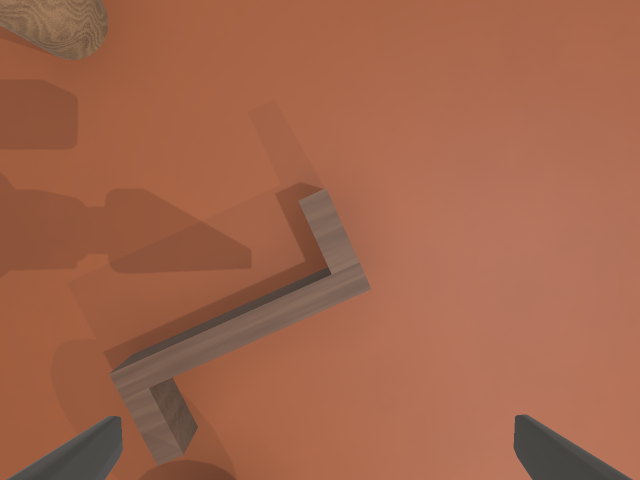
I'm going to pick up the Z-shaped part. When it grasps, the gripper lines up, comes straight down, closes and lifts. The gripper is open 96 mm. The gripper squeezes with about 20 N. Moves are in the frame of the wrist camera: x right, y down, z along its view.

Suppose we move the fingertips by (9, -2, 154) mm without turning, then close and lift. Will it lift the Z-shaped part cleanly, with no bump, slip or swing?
No.
